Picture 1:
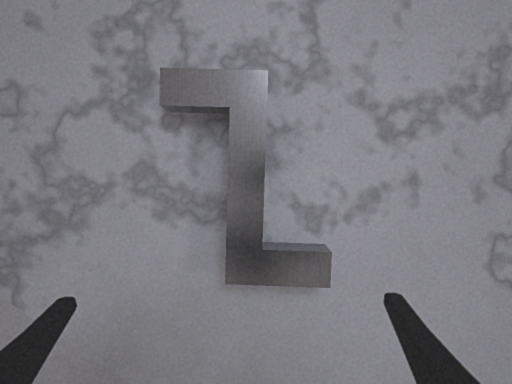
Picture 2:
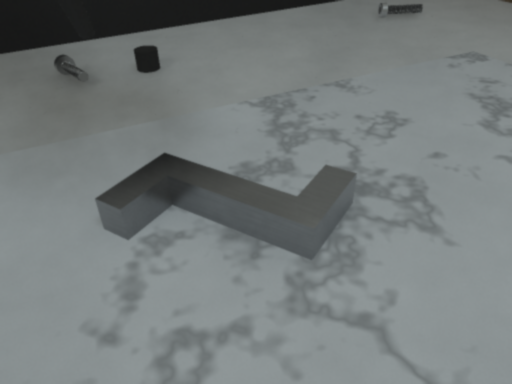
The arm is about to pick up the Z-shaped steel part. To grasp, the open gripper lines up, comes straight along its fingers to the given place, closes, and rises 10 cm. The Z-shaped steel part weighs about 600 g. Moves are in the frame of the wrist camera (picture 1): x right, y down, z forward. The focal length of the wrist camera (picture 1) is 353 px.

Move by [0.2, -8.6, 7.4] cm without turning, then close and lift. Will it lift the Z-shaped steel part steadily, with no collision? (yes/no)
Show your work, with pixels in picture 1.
Open fingertips: [157, 80] and [333, 76]
Their height above the table: 3.2 cm
Way in: clear.
Between the pads: nothing. They close 1.0 cm short of it.
Answer: no

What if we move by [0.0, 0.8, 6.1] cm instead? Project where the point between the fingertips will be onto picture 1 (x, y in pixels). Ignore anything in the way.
[239, 276]

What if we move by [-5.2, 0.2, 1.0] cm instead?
[64, 298]

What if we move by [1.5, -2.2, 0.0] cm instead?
[281, 222]
